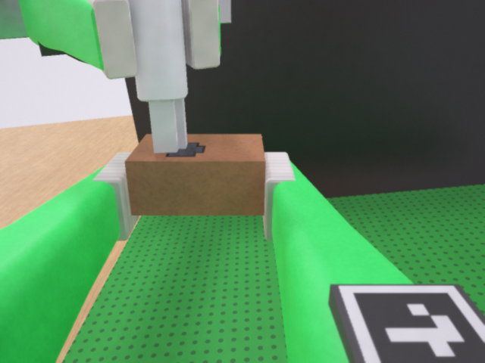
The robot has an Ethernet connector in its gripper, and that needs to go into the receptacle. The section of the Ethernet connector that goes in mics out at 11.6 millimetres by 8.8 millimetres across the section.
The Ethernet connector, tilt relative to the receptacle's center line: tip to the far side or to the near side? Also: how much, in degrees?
1.4 degrees to the near side

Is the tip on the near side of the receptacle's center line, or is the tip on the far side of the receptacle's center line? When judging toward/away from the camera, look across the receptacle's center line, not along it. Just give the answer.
Far side

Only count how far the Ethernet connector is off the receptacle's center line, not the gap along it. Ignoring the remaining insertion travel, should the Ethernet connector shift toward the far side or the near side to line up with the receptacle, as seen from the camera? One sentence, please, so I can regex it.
It should shift toward the near side.

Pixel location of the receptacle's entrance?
(183, 149)

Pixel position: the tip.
(168, 147)

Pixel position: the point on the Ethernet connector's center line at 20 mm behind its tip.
(161, 79)

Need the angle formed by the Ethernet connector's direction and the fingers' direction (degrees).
82.4

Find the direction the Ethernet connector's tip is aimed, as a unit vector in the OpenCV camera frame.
[0.02, 0.93, 0.38]

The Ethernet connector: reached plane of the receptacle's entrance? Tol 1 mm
Yes

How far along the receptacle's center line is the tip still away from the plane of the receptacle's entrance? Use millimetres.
0.3 mm

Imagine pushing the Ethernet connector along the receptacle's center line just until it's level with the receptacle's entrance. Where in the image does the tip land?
(168, 148)

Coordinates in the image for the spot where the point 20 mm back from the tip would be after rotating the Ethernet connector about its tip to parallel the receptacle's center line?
(163, 79)

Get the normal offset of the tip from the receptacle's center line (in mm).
4.7
